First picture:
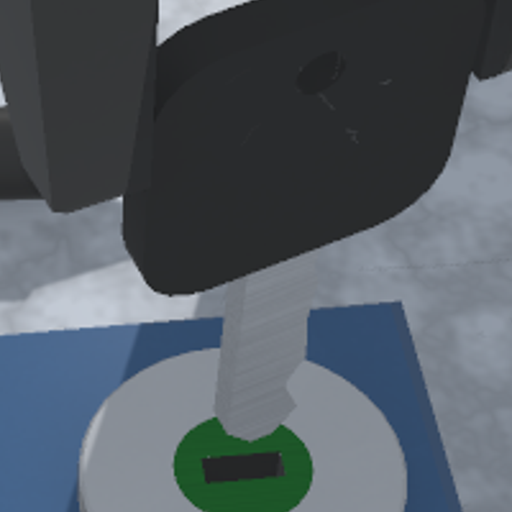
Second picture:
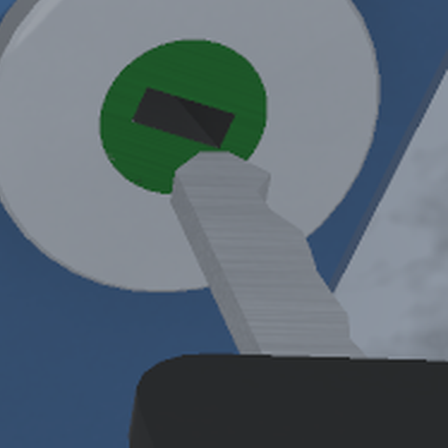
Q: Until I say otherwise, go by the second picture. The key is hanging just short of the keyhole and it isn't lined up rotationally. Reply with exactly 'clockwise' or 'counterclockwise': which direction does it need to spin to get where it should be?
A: clockwise
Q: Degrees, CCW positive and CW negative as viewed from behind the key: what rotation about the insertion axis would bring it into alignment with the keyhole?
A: -18°
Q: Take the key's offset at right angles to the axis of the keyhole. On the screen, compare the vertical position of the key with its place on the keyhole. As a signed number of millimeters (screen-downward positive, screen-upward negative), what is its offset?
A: +1.1 mm
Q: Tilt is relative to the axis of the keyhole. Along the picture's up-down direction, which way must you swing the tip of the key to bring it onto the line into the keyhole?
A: Downward
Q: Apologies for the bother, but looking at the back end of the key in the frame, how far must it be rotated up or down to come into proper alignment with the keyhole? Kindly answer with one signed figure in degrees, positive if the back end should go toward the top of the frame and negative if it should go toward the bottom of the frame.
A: +7°
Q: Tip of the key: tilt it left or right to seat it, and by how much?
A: Left by 3°
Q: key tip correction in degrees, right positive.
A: -3
